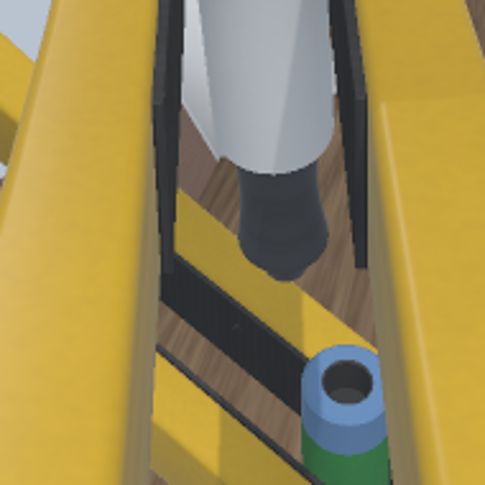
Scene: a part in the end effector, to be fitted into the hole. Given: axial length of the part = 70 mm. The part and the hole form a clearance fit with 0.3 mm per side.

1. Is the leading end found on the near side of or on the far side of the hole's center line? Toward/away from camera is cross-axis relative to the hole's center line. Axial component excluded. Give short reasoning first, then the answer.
Leading end at (285, 263), hole at (347, 381)
Gap along the axis ≈ 19.4 mm
Pushed straight in, it lands at (287, 386)
Its miss has a component of 5.8 px to the near side
Scale that way ≈ 9.04 px/mm
Offset = 5.8 / 9.04 = 0.6 mm
Answer: near side
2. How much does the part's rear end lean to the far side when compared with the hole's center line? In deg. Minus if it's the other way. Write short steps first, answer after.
If it were straight, the part would be seen about 37° from end-on
It's seen about 34° from end-on
Its rear end leans 37 - 34 = 3° to the near side, so its leading end points to the far side
Answer: -3
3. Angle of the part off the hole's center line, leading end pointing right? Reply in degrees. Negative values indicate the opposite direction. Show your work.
Leading end at (285, 263)
30 mm back along its center line: (266, 45)
If it were straight, that would be at (281, 31)
The difference has a component of 14.6 px left
At about 12.6 px/mm, that's 14.6 / 12.6 = 1.2 mm
Its rear end leans asin(1.2 / 30) = 2° that way, so its leading end points right
Answer: +2
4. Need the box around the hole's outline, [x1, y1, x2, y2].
[324, 361, 371, 402]
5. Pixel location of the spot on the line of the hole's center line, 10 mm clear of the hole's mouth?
(348, 320)
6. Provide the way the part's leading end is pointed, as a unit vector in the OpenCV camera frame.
[0.07, 0.75, 0.66]
